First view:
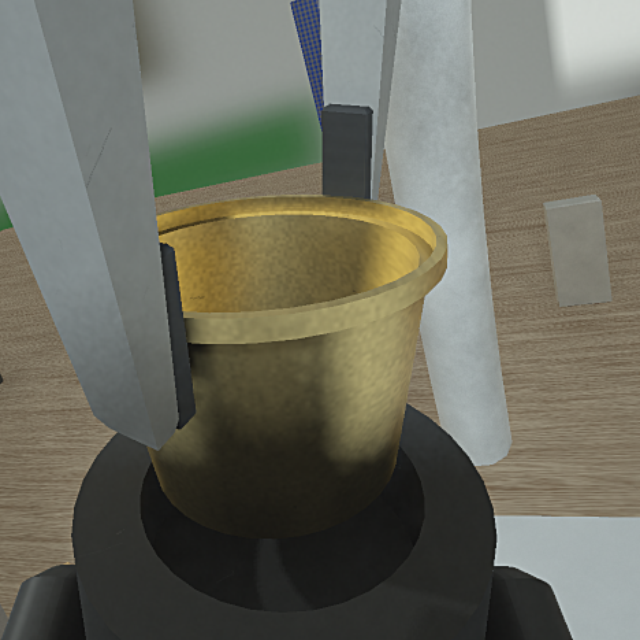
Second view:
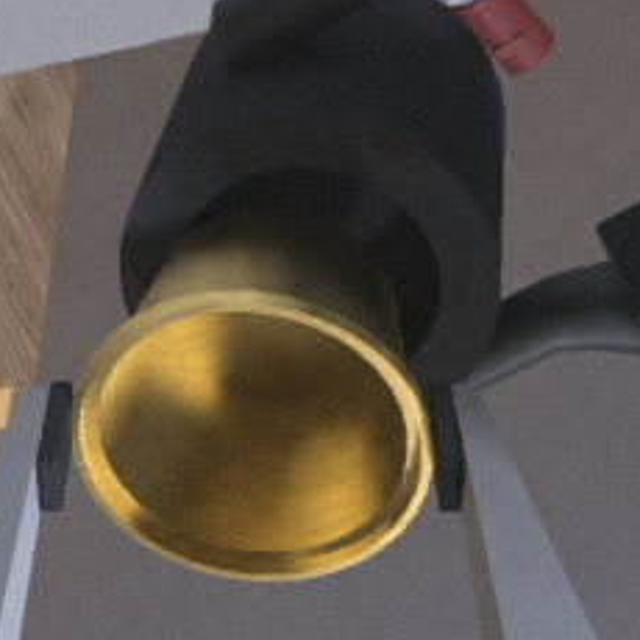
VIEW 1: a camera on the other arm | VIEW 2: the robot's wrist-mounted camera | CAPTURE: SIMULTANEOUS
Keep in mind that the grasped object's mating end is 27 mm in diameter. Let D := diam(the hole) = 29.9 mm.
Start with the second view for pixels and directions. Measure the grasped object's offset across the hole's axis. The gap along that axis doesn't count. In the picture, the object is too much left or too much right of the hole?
Too much left

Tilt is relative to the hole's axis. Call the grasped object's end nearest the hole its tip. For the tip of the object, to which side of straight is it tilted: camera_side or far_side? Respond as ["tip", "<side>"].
["tip", "camera_side"]

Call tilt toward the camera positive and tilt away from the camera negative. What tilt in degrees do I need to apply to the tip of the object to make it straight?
-3°

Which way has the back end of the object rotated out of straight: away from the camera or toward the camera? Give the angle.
Away from the camera, 3°

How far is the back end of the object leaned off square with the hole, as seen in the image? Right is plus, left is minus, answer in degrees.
2°

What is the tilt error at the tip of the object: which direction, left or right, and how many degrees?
Left, 2°

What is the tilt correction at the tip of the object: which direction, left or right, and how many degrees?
Right, 2°

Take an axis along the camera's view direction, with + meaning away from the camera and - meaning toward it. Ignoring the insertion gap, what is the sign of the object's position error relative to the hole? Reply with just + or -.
+
